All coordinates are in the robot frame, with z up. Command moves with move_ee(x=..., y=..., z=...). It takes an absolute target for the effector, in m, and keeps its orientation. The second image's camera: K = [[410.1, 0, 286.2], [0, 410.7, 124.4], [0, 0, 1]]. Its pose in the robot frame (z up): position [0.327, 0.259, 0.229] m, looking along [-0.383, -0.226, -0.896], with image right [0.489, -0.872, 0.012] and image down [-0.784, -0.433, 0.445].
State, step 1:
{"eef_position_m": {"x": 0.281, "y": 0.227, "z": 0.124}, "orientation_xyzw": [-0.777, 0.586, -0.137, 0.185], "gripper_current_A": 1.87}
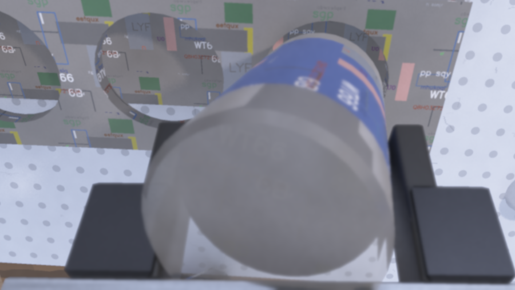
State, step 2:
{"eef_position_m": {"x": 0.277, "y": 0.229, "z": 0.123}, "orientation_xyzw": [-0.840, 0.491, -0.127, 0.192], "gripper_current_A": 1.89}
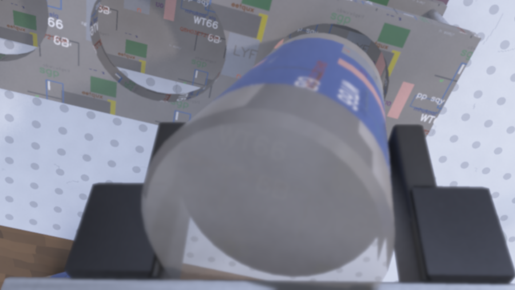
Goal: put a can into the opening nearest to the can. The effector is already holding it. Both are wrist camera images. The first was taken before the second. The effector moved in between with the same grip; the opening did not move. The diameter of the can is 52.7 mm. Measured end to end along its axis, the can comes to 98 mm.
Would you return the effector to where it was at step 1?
move_ee(x=0.281, y=0.227, z=0.124)

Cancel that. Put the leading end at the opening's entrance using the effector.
move_ee(x=0.279, y=0.227, z=0.114)
